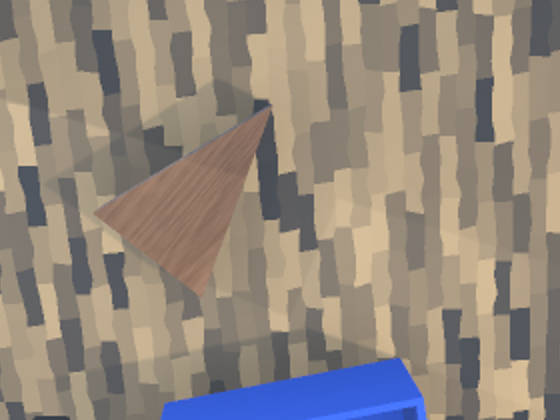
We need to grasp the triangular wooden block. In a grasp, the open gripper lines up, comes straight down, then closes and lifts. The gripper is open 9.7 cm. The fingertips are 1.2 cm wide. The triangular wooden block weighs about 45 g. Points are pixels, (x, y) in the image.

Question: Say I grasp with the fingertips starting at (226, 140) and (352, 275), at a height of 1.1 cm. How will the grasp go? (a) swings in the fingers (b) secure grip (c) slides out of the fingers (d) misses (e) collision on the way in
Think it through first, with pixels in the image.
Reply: Way in: a finger hits the triangular wooden block at (216, 150).
Answer: e
